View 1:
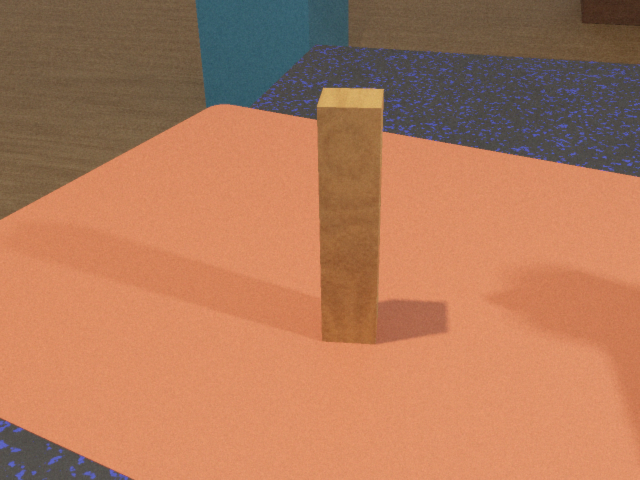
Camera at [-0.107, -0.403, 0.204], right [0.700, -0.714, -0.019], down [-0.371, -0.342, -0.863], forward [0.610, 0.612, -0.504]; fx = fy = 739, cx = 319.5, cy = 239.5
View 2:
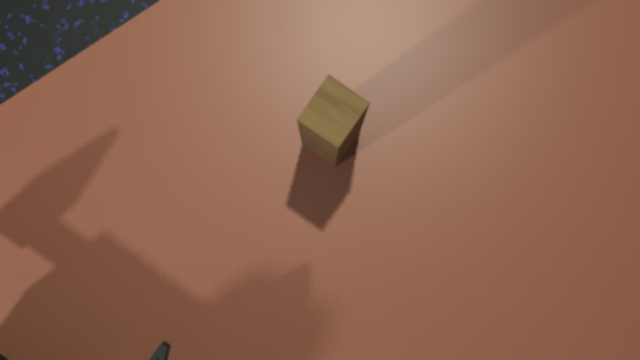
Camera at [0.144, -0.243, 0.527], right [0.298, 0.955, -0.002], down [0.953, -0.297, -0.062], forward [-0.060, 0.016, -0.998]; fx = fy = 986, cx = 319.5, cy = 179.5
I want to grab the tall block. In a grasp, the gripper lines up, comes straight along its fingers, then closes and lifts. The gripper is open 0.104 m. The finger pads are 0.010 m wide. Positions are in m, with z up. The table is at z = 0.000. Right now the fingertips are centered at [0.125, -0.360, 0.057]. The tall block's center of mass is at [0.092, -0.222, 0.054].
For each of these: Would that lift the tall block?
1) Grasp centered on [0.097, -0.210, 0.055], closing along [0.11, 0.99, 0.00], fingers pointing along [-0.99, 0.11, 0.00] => No
